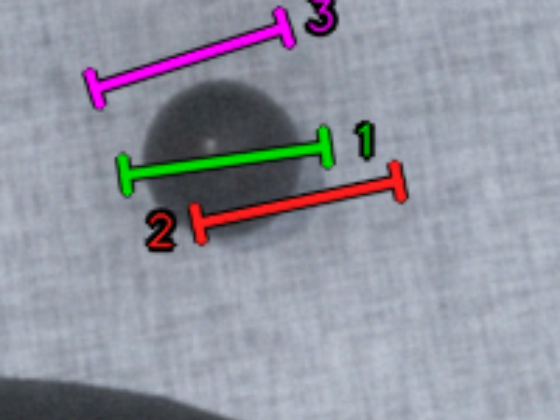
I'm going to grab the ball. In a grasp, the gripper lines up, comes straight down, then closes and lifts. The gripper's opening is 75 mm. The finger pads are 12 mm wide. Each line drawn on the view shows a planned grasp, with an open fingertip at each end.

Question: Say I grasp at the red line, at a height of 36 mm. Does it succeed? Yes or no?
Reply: No
